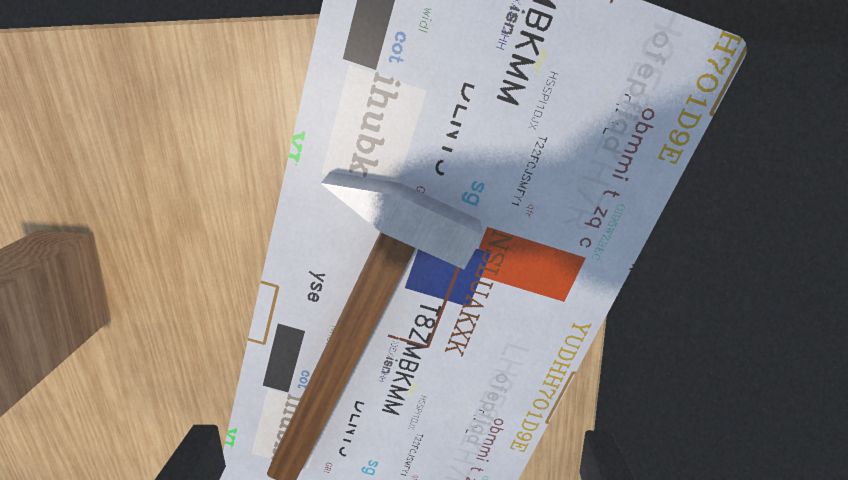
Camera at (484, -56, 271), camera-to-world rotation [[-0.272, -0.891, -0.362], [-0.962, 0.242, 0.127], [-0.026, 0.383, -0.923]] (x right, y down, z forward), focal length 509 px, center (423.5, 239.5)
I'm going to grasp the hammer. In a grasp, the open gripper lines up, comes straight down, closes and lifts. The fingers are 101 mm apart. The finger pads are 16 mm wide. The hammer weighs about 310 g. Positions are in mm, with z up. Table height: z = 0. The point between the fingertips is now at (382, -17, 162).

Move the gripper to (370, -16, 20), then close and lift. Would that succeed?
No

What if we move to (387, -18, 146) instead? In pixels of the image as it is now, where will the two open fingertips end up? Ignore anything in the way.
(237, 395) and (569, 399)

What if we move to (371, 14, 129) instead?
(191, 417) and (475, 421)
